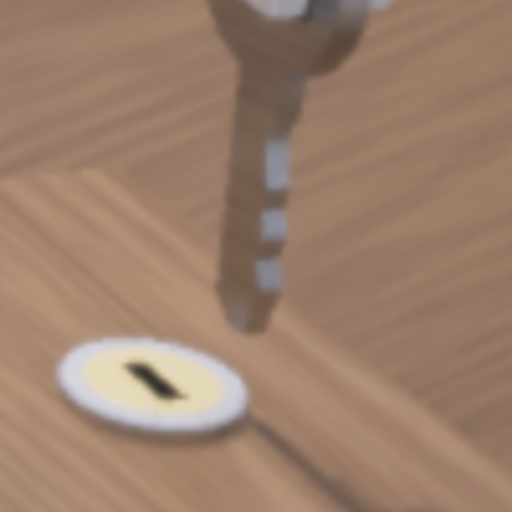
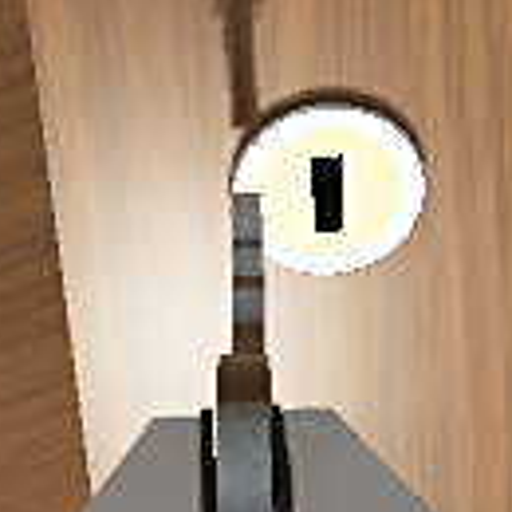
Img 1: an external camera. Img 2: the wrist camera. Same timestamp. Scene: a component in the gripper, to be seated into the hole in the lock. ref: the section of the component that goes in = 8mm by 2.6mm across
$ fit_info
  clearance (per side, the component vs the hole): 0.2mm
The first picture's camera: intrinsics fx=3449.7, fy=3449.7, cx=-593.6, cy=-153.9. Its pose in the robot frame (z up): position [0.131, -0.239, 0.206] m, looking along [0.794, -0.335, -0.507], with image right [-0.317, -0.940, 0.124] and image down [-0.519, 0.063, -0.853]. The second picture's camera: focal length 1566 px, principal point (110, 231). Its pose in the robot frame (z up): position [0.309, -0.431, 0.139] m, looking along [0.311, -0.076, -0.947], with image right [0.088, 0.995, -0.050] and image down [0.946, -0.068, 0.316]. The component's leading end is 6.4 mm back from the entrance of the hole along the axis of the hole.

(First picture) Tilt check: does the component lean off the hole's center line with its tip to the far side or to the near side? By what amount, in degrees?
7° to the near side
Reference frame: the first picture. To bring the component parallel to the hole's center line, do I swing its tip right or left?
Left
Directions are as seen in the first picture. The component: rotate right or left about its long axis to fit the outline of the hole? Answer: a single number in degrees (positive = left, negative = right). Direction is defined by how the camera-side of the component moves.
0
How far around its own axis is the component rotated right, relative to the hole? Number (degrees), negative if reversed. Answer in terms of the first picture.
0
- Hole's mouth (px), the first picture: (153, 381)
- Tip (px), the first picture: (246, 330)
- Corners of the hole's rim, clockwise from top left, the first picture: (117, 363), (144, 360), (189, 399), (162, 402)
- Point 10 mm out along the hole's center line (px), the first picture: (165, 291)
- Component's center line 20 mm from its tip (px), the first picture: (266, 137)
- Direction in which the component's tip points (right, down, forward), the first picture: [-0.05, 0.98, 0.20]
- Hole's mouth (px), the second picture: (328, 194)
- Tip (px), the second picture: (247, 203)
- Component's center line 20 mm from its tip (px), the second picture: (249, 350)
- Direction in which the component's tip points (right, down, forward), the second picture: [0.06, -0.62, 0.79]
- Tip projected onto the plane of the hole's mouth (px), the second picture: (244, 170)
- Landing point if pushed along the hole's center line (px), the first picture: (237, 387)
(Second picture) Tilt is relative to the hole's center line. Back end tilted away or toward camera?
away
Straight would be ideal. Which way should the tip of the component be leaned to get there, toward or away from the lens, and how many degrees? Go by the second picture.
Away from the lens, 7°
